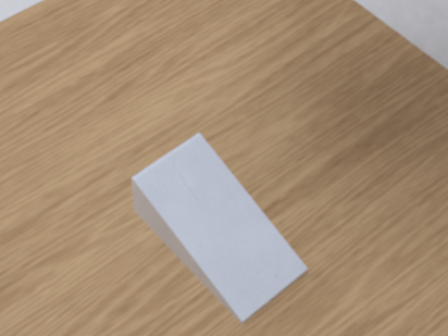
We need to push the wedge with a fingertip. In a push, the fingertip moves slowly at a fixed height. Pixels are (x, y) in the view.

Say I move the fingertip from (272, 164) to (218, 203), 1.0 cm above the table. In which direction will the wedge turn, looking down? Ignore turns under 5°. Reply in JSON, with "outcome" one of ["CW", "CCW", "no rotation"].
{"outcome": "no rotation"}
